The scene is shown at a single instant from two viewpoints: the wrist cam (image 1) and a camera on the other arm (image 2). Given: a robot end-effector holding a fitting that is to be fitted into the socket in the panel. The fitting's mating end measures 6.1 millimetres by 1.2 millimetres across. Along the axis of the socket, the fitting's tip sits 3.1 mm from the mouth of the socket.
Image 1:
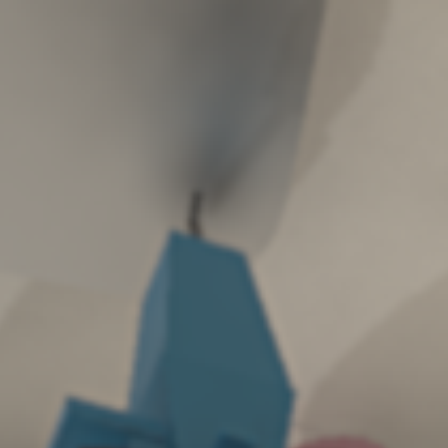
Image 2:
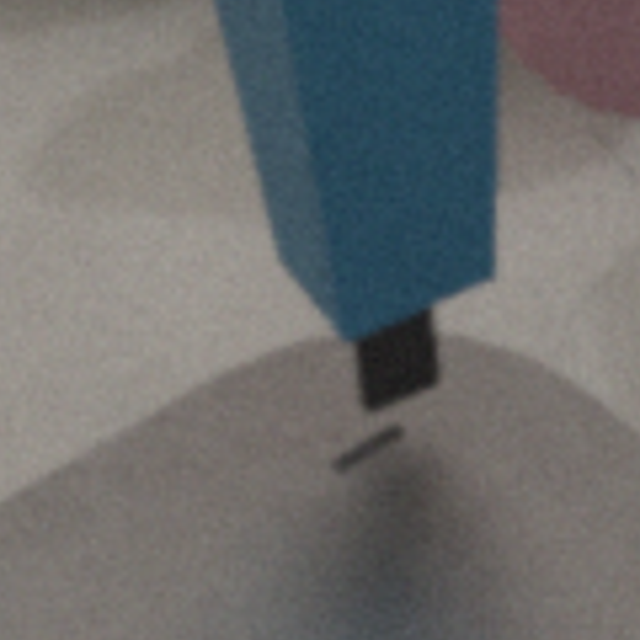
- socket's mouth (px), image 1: (194, 210)
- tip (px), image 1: (190, 240)
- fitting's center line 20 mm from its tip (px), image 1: (195, 311)
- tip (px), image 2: (401, 395)
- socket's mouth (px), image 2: (367, 448)
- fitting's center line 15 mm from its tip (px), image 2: (380, 219)
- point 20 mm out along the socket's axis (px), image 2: (363, 225)
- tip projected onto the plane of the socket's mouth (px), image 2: (401, 427)
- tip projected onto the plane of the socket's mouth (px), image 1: (192, 230)
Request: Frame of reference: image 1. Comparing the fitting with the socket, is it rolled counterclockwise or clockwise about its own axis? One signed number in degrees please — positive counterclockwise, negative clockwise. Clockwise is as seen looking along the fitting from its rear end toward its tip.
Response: -11
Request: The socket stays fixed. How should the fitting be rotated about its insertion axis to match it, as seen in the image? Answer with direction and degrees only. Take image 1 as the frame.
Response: counterclockwise 11 degrees
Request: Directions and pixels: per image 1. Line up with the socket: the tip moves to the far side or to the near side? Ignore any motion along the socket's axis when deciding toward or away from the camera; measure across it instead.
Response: near side
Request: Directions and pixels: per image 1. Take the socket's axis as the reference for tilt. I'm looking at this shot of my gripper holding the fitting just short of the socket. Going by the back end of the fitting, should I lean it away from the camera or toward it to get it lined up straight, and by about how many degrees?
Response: Away from the camera, 2°
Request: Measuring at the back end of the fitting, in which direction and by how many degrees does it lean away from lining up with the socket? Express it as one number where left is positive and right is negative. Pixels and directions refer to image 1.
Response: -6°
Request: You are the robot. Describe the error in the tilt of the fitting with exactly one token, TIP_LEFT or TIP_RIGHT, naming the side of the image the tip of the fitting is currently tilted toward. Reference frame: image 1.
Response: TIP_LEFT
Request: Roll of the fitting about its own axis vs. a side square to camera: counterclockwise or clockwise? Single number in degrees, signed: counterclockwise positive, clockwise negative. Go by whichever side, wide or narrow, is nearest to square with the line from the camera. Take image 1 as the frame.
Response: -23
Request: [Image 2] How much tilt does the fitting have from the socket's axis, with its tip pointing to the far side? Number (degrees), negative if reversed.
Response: -3
